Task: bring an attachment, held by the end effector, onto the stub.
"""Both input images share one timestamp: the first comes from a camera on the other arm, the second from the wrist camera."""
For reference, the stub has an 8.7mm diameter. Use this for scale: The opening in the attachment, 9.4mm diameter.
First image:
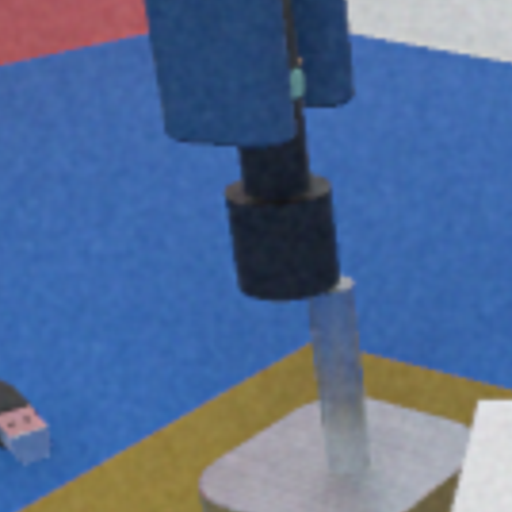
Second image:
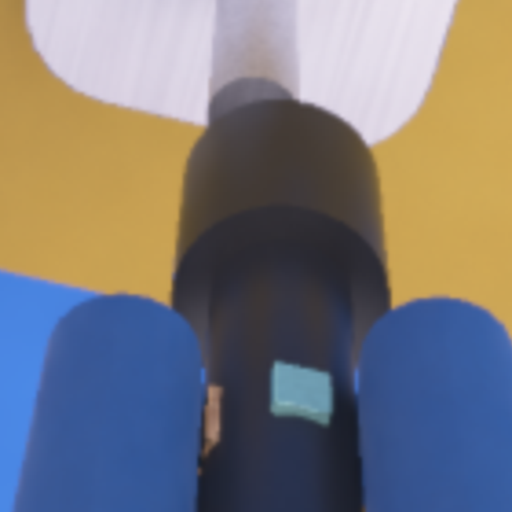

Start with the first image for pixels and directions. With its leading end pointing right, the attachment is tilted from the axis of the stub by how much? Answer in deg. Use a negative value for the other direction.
0

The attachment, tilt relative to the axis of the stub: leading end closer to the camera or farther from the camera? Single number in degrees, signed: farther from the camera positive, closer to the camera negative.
0

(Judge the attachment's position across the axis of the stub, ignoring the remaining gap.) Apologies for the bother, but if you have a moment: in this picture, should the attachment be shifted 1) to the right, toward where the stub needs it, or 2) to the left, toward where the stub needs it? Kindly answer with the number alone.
1

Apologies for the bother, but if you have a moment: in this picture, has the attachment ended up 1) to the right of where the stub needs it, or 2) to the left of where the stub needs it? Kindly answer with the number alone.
2

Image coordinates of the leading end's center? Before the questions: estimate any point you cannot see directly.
(289, 282)

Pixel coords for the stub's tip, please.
(328, 284)

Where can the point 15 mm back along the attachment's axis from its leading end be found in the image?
(279, 200)

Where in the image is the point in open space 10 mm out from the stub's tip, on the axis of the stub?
(322, 230)

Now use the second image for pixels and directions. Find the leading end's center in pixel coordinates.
(281, 185)

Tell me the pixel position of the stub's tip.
(253, 118)

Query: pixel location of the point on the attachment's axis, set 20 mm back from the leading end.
(280, 324)

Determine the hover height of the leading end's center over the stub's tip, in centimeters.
0.08

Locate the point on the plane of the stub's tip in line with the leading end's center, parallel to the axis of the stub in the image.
(281, 180)

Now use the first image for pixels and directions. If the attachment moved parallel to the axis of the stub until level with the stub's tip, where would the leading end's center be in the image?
(290, 286)

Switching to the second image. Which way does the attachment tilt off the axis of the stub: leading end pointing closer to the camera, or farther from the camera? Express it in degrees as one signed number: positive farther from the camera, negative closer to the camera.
0
